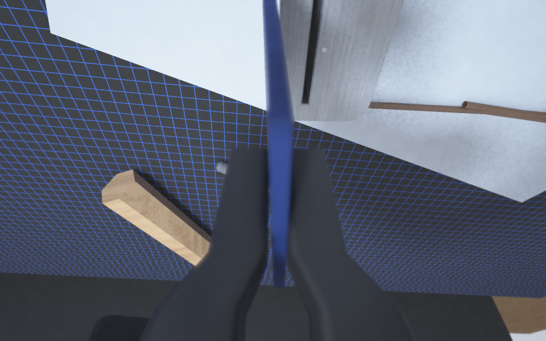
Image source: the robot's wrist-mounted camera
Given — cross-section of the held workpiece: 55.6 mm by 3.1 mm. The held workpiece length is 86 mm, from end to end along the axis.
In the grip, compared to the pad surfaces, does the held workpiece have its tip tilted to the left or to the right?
left
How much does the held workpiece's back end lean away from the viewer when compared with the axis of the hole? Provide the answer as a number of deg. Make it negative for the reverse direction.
-0.6
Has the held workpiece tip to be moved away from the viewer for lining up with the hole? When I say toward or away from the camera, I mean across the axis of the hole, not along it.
yes
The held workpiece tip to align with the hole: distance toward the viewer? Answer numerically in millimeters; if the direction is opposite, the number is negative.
-7.6
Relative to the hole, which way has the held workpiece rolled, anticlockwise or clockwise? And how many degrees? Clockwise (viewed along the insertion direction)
anticlockwise, 1.6°
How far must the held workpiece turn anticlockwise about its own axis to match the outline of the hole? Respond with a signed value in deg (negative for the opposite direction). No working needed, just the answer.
-1.6
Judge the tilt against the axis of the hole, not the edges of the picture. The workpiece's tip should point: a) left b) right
b
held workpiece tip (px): (267, 41)
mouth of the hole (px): (312, 49)
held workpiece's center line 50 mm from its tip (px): (272, 120)
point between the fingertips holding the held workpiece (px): (277, 163)
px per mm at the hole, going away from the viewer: 2.3
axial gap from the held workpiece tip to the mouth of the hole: 5.7 mm
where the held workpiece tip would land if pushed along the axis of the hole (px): (268, 35)
